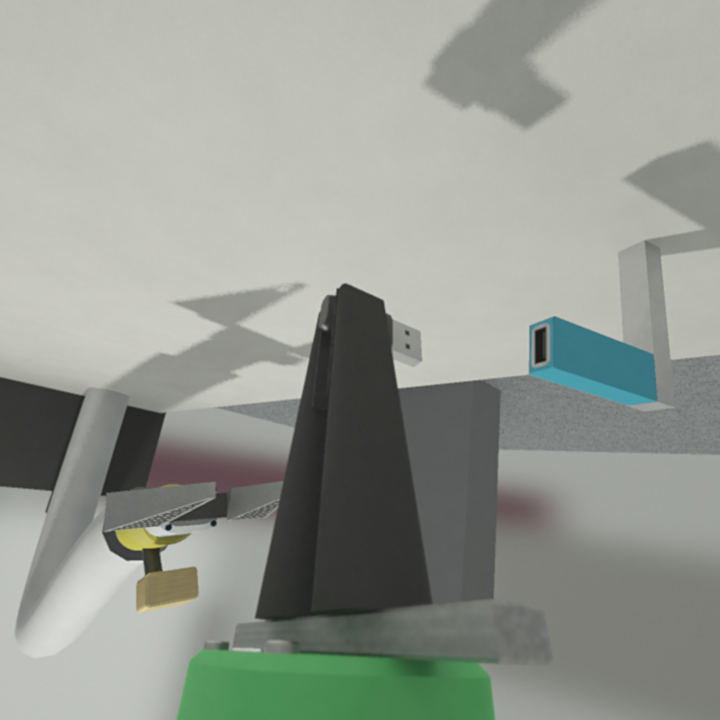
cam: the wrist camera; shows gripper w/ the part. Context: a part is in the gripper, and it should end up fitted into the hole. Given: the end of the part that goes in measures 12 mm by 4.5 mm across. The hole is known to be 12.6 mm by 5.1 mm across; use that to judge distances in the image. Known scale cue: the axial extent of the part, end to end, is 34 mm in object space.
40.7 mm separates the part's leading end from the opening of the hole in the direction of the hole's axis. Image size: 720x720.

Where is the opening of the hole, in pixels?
(540, 345)
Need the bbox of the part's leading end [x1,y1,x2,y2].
[412, 330, 423, 368]
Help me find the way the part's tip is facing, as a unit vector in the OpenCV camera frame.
[0.86, 0.32, 0.41]
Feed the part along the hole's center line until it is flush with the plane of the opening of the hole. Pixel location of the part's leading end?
(514, 378)
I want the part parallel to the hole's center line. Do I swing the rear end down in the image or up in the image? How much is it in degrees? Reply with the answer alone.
down, 5 degrees
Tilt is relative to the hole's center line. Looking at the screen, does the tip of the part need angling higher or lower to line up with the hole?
Higher
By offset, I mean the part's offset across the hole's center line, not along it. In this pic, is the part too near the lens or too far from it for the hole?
Too far
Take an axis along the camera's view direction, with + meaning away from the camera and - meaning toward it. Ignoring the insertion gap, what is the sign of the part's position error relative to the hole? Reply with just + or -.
+
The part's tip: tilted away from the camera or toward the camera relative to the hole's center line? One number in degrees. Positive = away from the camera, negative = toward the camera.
2
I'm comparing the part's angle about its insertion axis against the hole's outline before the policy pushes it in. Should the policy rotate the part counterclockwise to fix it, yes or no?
No.
